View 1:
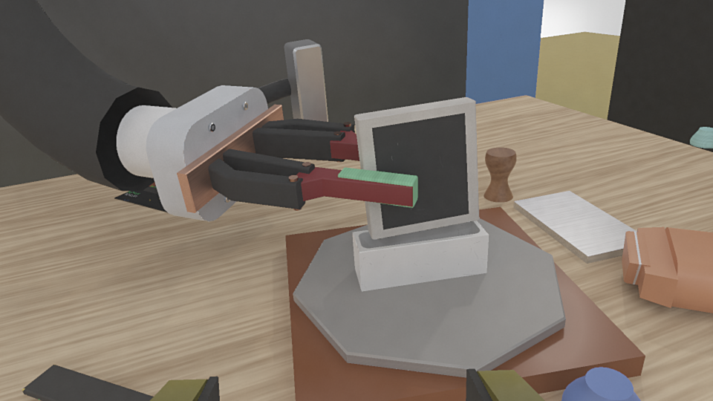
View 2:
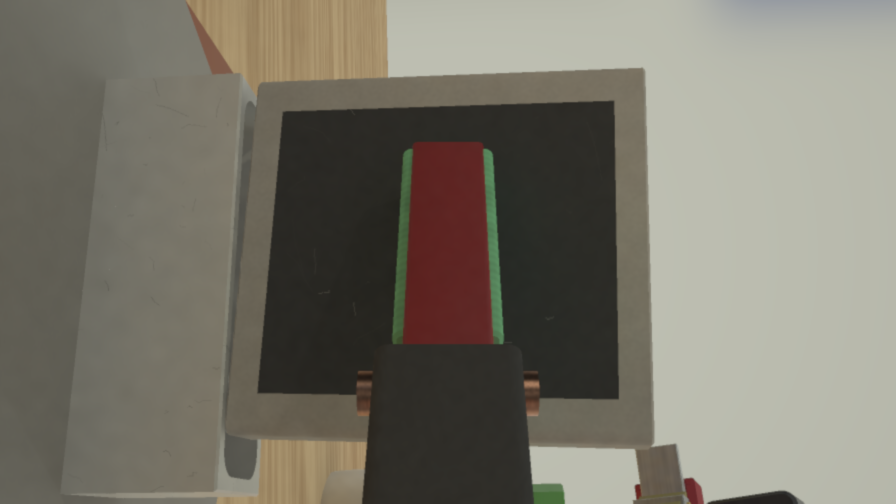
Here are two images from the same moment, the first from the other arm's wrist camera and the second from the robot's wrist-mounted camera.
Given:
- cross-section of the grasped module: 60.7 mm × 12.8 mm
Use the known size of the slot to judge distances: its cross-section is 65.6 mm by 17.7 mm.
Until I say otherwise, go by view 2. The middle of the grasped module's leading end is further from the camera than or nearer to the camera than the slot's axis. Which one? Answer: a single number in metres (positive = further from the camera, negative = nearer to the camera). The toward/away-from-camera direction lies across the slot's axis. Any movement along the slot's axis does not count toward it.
-0.0031
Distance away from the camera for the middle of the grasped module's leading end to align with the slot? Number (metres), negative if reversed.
+0.0031
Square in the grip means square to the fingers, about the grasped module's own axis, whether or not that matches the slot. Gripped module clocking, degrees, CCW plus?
+31.7°
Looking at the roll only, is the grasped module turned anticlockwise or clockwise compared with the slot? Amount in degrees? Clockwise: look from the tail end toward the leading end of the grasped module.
anticlockwise, 1.1°
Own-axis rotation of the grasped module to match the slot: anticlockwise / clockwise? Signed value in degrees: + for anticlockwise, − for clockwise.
-1.1
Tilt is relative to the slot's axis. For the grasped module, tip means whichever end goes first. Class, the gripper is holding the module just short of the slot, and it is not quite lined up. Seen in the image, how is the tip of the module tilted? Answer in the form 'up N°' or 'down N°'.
up 1.6°
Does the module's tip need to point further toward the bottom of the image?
Yes
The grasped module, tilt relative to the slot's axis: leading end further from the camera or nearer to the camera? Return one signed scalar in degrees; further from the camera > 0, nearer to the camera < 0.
+4.3
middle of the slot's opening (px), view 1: (419, 233)
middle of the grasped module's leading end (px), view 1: (423, 225)
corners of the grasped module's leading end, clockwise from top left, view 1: (367, 230), (471, 211), (480, 220), (372, 240)
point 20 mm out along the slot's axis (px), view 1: (418, 200)
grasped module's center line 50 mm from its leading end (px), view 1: (416, 138)
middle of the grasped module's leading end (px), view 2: (255, 256)
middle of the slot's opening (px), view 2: (250, 285)
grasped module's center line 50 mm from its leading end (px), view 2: (548, 254)
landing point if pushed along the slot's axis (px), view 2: (244, 257)
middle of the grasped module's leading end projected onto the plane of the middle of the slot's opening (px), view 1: (423, 228)
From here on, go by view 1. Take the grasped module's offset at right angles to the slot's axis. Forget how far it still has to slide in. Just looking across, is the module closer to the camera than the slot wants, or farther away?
farther away
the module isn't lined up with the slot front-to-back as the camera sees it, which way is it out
back, away from the camera
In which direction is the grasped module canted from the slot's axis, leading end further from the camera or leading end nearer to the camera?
nearer
